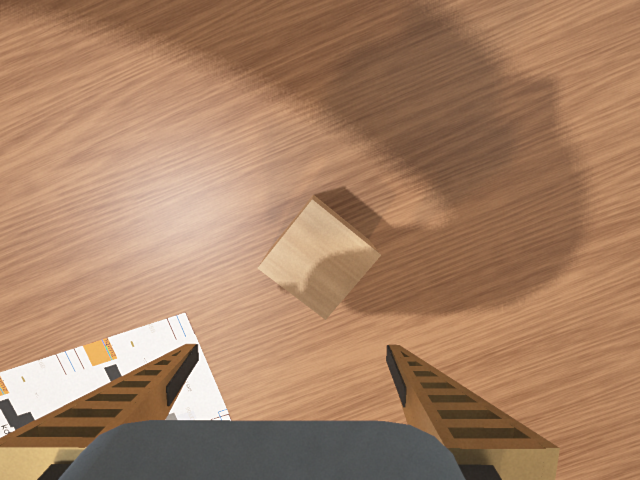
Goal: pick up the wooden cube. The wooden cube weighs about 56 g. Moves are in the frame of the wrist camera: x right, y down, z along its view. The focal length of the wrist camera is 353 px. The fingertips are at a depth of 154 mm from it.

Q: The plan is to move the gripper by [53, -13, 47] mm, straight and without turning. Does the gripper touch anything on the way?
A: Yes

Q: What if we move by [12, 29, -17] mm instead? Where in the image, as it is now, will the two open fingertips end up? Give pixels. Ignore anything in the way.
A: [213, 441] and [424, 442]

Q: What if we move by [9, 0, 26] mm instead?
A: [233, 335] and [394, 336]

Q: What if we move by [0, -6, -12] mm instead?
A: [188, 346] and [391, 347]

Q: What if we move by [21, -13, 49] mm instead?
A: [264, 301] and [406, 302]

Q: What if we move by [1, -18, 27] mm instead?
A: [219, 300] and [378, 301]

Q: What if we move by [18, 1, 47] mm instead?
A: [259, 327] and [403, 328]

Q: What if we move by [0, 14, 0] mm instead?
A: [198, 384] and [386, 385]
